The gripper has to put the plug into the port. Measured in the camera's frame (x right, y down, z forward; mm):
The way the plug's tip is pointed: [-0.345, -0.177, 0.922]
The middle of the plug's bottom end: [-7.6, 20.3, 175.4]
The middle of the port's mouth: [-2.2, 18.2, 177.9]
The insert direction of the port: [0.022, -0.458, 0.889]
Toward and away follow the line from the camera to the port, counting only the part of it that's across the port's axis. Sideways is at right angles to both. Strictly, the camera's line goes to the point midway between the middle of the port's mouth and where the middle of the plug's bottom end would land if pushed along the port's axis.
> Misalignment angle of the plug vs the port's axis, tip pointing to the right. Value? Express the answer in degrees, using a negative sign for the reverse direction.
-20.0
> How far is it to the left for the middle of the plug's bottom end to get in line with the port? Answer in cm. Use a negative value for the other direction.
-0.53
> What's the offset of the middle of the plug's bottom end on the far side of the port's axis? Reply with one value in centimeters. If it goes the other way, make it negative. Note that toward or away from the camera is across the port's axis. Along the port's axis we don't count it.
0.11
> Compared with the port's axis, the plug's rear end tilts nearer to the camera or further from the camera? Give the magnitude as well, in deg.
18.3° nearer
